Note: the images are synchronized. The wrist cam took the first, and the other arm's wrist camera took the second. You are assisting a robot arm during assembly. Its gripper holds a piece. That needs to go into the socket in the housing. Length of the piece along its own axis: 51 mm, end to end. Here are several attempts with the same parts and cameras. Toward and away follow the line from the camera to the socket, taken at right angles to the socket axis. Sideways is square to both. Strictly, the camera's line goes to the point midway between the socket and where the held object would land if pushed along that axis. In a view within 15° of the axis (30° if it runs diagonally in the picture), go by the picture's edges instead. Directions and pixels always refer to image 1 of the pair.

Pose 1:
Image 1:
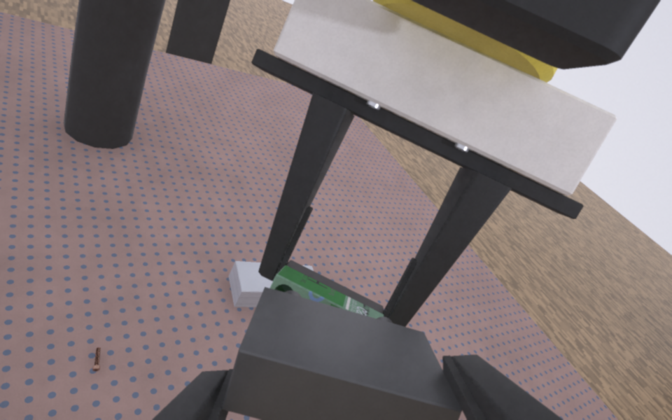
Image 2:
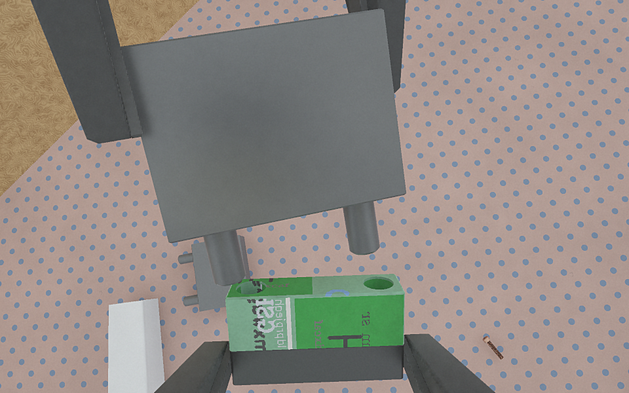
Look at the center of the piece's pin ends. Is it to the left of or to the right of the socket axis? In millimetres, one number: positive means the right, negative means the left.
+4

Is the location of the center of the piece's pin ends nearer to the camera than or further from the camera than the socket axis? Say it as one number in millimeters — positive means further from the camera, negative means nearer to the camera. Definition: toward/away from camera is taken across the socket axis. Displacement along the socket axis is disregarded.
-5

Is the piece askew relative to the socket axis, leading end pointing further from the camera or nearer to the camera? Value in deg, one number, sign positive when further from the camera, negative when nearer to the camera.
-1

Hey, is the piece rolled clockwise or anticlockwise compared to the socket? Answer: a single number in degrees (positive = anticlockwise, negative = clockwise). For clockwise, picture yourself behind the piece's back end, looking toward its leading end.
+8
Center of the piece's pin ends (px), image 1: (337, 313)
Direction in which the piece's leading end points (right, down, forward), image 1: [-0.02, -0.17, 0.99]

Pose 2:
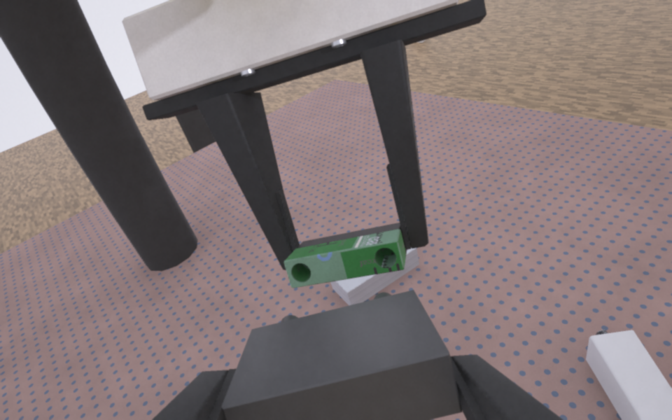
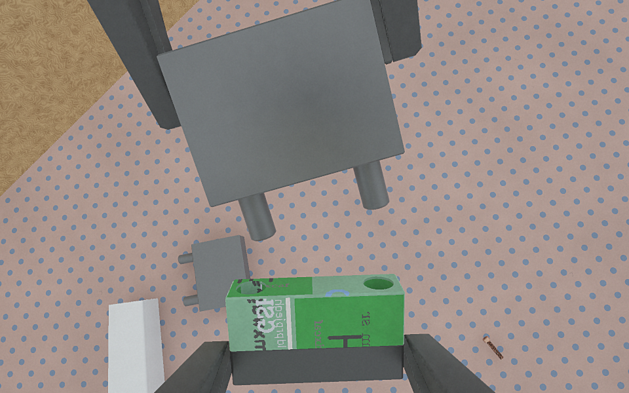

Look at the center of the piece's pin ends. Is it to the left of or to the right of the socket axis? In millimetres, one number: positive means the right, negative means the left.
+6

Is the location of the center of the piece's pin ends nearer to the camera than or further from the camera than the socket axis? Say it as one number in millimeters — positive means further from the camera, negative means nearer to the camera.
+10

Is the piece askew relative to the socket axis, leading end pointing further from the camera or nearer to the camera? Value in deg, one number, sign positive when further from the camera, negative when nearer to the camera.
+9

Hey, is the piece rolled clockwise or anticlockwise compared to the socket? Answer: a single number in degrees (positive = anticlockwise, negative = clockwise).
-1
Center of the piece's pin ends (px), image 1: (337, 313)
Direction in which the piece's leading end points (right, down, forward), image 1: [-0.02, -0.17, 0.99]

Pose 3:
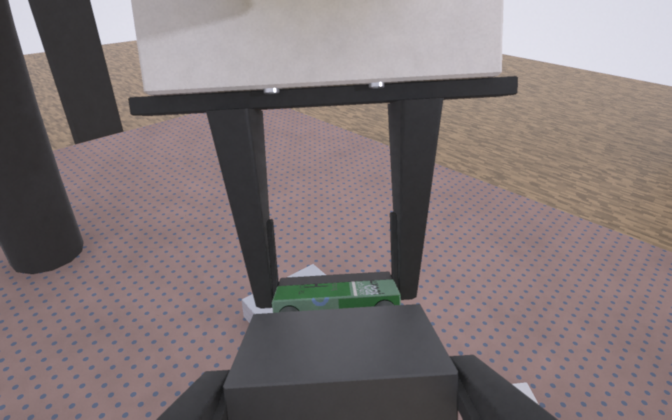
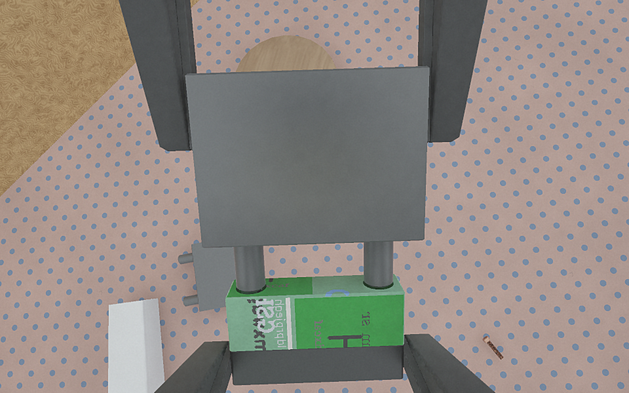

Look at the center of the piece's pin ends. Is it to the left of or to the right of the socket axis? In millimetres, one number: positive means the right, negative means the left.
0

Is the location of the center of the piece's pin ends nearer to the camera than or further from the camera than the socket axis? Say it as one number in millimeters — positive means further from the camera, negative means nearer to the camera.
0

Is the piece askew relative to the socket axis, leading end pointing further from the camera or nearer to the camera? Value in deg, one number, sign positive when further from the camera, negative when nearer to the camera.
0

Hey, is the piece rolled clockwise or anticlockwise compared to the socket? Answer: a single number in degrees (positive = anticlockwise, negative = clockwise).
0
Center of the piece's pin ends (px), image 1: (337, 313)
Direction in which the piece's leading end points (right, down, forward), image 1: [-0.02, -0.17, 0.99]

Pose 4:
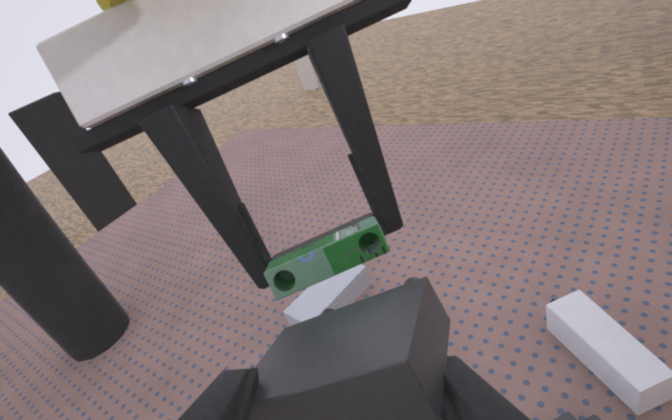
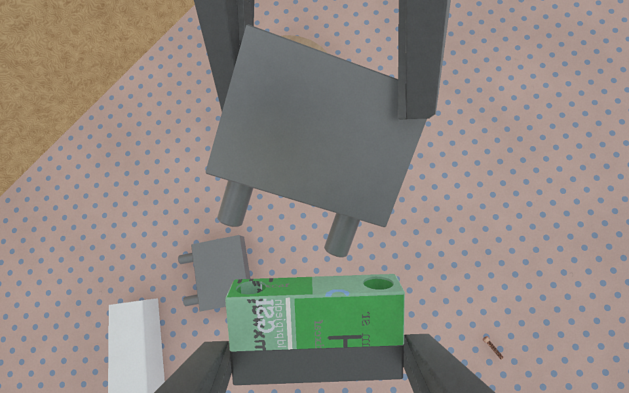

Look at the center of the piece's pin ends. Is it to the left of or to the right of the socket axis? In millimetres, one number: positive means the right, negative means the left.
+13

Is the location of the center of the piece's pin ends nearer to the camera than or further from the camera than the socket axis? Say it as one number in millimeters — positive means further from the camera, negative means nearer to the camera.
+14

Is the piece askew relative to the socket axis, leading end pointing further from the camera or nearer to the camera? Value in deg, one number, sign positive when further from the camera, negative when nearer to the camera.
-7

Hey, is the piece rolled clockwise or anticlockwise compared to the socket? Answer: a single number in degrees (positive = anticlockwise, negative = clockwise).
+4
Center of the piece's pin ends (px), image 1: (371, 302)
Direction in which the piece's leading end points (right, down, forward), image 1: [0.30, -0.29, 0.91]
